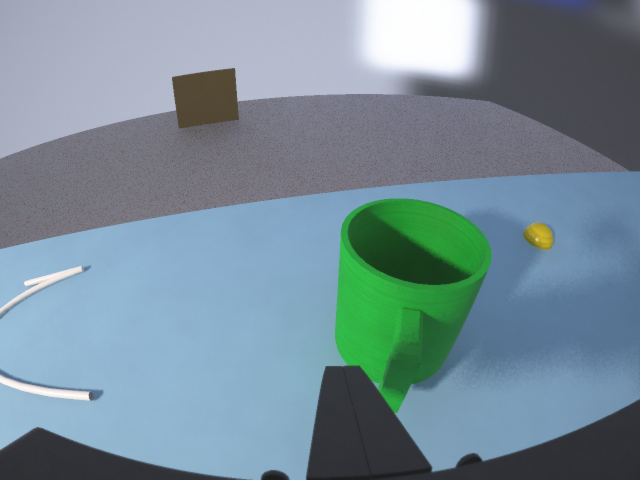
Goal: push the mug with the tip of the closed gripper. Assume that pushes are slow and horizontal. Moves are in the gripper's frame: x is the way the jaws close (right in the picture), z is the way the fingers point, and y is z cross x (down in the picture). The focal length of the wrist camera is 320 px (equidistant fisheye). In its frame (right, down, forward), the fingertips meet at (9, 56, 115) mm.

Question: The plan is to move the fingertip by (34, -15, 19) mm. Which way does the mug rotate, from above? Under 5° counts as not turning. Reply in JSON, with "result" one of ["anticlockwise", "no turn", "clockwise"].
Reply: {"result": "anticlockwise"}
